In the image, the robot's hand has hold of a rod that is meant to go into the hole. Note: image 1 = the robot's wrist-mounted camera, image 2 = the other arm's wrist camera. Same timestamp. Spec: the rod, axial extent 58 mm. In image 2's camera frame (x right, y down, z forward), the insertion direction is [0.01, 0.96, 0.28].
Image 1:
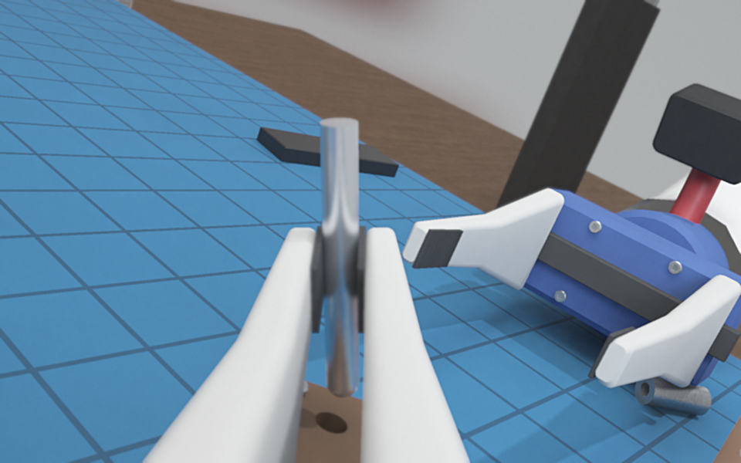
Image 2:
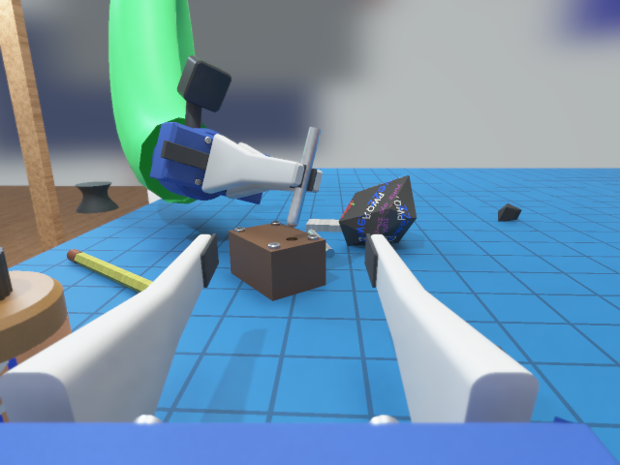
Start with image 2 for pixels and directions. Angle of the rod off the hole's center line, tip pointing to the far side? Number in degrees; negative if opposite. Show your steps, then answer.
If it were straight, the rod would be seen about 75° from end-on
It's seen about 88° from end-on
Its upper end leans 88 - 75 = 13° to the far side, so its tip points to the near side
So: -13

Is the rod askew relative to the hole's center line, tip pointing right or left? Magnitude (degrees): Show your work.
Tip at [291, 227]
50 mm back along its center line: [311, 143]
If it were straight, that would be at [289, 139]
The difference has a component of 22.6 px right
At about 1.77 px/mm, that's 22.6 / 1.77 = 12.8 mm
Its upper end leans asin(12.8 / 50) = 15° that way, so its tip points left
So: Left, 15°
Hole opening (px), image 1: [331, 422]
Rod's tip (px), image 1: [343, 394]
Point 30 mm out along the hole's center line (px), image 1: [379, 302]
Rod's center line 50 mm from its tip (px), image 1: [339, 166]
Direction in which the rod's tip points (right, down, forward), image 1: [0.00, 0.93, 0.36]
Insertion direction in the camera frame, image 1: [-0.34, 0.89, 0.32]
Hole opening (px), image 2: [291, 239]
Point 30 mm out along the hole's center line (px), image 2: [290, 188]
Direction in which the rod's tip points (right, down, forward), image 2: [-0.24, 0.97, 0.04]
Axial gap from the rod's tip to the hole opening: 7.3 mm
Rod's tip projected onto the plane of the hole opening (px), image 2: [291, 239]
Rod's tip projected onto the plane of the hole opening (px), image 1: [331, 422]
